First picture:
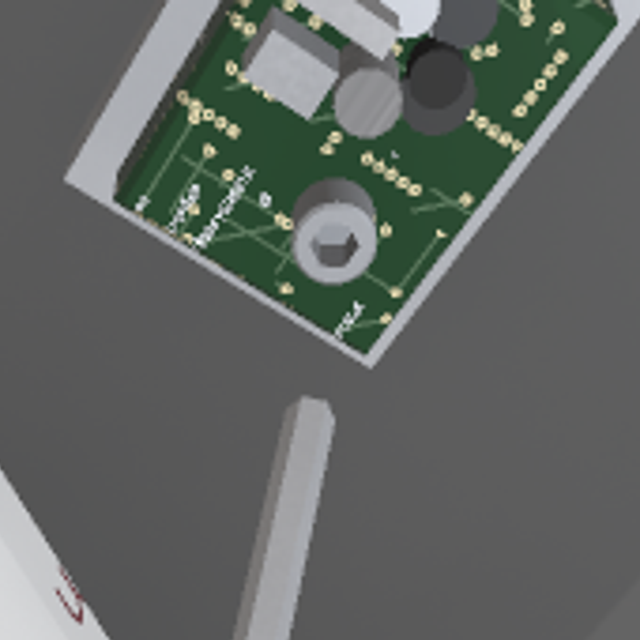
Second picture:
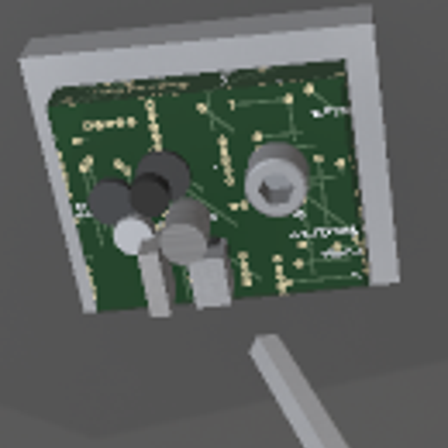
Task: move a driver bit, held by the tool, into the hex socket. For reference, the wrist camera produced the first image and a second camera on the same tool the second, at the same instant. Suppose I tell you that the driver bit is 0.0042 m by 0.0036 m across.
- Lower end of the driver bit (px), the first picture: (311, 412)
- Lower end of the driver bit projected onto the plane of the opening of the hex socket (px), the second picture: (279, 212)

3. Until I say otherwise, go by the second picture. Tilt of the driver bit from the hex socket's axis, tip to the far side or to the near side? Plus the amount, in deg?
Far side, 5°

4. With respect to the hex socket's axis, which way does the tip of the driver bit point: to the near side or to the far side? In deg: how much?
Far side, 5°
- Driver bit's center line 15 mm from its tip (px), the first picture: (280, 550)
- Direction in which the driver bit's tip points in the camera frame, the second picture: [-0.36, -0.50, 0.79]

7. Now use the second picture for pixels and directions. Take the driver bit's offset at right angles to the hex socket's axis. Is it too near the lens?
No

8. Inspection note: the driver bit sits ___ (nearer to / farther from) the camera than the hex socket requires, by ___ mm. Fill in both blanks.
Farther from, 3.2 mm
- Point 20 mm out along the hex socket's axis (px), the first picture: (338, 343)
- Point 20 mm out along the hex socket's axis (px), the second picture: (269, 258)
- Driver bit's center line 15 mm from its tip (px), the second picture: (306, 413)
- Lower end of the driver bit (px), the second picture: (266, 348)

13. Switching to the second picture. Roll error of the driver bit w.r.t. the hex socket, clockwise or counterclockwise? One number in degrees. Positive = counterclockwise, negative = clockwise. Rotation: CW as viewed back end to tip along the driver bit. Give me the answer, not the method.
-6

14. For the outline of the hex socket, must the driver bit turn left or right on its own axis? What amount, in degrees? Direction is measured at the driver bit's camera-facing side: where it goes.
Left, 6°
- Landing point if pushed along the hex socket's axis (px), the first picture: (307, 227)
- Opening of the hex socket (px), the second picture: (276, 189)
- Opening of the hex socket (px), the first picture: (334, 245)

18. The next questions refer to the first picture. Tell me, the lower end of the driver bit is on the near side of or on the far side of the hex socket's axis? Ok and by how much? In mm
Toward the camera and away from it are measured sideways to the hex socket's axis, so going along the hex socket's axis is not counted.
Near side, 2.0 mm

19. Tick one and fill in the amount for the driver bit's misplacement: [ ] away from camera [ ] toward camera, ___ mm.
Toward camera, 2.0 mm

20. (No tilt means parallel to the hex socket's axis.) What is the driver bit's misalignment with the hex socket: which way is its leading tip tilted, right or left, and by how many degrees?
Right, 10 degrees
